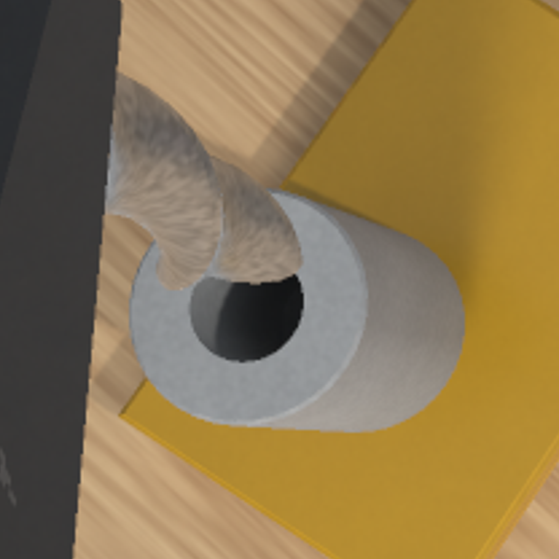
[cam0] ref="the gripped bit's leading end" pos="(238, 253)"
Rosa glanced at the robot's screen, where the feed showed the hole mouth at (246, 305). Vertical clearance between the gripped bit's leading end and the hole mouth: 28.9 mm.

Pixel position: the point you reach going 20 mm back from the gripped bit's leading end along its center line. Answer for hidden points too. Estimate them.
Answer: (167, 202)

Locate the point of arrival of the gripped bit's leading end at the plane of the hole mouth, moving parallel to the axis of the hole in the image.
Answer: (352, 283)

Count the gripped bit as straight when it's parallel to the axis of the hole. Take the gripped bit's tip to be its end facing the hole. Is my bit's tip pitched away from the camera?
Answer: Yes.

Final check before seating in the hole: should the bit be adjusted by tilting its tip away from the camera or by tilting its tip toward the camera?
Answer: It should be adjusted by tilting its tip 5° toward the camera.

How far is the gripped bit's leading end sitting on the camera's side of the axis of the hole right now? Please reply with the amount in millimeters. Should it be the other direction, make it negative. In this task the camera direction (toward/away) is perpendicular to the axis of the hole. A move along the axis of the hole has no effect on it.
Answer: 8.7

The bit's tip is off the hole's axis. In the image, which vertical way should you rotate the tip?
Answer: Up

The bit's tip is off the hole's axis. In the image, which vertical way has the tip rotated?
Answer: Down
